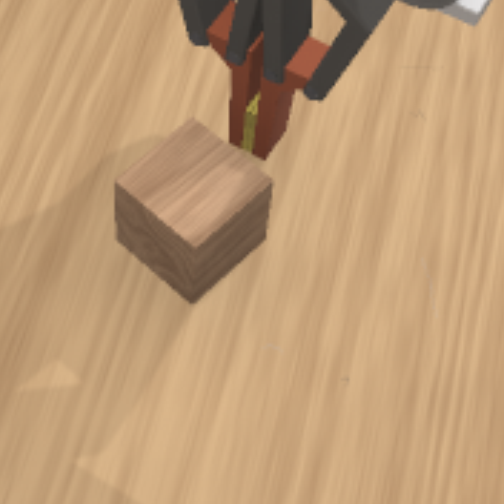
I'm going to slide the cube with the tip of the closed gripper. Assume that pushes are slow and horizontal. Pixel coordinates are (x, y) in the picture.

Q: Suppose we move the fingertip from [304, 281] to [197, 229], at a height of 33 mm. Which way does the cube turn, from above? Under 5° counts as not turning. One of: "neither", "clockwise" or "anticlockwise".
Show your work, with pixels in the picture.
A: In the picture, it goes mostly left.
The center of mass is at [192, 210]. Projected to the push's height, it's at [193, 187].
The push's line passes below the center of mass.
Pushing left, below the center of mass, turns it clockwise.
Answer: clockwise
